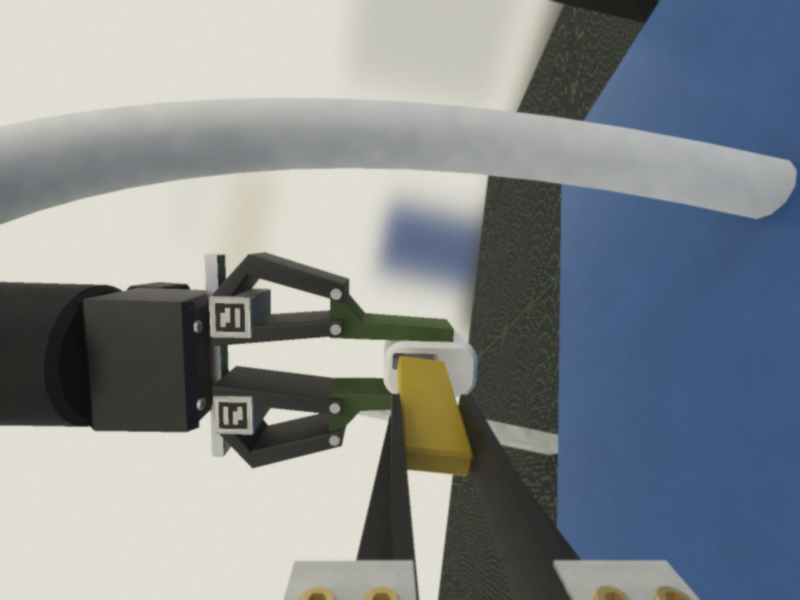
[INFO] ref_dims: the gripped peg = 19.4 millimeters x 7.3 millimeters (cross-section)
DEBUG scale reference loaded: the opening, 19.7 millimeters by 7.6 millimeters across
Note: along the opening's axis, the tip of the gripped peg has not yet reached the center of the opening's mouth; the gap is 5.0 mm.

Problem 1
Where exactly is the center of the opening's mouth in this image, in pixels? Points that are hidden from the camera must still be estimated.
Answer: [415, 362]
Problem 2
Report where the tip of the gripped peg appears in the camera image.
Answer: [420, 365]
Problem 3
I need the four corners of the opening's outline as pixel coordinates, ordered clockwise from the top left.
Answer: [392, 352], [438, 354], [437, 371], [392, 370]
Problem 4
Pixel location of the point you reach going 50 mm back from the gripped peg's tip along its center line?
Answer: [433, 437]
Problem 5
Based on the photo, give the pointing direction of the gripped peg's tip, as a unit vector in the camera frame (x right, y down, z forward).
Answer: [-0.03, -0.26, 0.96]
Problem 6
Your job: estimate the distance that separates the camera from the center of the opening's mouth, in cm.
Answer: 17.5 cm
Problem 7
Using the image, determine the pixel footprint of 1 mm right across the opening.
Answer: 2.3
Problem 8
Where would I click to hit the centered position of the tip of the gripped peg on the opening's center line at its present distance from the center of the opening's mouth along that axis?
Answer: [416, 365]
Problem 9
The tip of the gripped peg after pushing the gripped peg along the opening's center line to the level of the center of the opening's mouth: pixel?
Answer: [419, 361]
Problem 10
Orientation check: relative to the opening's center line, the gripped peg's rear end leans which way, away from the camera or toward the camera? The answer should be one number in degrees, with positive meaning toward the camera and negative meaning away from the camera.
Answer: -7
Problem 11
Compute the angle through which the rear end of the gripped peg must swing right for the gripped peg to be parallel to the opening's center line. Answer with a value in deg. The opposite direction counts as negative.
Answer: +2
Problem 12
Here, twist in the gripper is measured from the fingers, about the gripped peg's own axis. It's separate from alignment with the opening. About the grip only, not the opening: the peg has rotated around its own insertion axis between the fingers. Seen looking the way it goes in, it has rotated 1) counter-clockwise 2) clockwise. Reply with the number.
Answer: 2
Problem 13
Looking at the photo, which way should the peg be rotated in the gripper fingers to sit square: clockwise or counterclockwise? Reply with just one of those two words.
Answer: counterclockwise
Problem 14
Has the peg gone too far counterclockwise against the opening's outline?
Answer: No
